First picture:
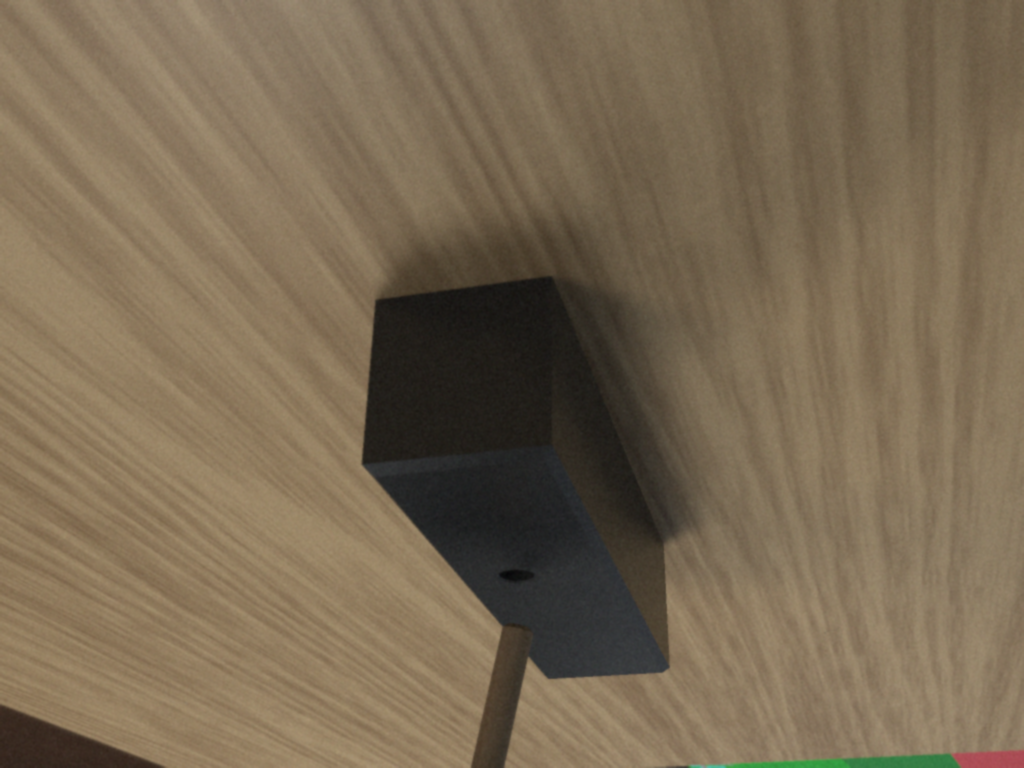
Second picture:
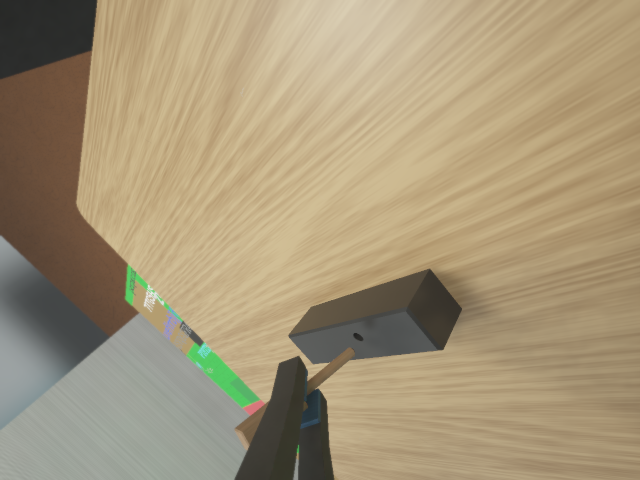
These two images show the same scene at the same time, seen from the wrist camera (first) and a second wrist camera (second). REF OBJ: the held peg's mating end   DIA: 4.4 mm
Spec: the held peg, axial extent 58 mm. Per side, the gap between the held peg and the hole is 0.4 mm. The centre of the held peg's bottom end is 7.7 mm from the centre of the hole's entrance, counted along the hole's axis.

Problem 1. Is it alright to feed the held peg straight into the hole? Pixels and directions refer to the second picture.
No. Tilt the held peg's tail end 15 degrees to the right, pivoting on its tip. Move the held peg 1.2 mm to the left and 0.7 mm further from the camera. Then guide it straight in.
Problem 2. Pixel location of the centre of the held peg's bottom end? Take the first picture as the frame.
(518, 625)
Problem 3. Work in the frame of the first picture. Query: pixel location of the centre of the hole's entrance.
(516, 576)
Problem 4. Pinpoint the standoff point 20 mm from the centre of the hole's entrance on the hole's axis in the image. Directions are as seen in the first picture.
(514, 717)
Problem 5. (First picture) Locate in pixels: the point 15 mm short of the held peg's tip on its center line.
(494, 735)
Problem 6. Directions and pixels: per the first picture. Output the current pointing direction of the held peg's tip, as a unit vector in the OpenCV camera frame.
[0.22, -0.92, 0.33]
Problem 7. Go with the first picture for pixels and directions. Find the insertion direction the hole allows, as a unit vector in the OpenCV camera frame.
[0.02, -0.87, 0.49]
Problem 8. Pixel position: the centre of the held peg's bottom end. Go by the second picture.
(352, 350)
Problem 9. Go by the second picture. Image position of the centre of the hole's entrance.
(358, 337)
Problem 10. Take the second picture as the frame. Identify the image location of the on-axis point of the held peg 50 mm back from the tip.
(261, 426)
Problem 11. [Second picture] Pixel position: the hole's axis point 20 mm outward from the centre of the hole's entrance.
(335, 371)
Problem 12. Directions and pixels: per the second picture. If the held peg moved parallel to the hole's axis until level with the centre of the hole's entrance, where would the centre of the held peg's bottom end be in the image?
(360, 338)
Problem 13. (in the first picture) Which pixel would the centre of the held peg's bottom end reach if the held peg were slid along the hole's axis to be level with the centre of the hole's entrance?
(519, 573)
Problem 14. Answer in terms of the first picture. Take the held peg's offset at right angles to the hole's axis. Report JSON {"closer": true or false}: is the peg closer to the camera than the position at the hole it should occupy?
{"closer": true}
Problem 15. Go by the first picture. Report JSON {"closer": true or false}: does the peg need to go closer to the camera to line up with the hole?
{"closer": false}
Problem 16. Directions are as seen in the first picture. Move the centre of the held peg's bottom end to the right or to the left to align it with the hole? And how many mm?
Left, 0.4 mm
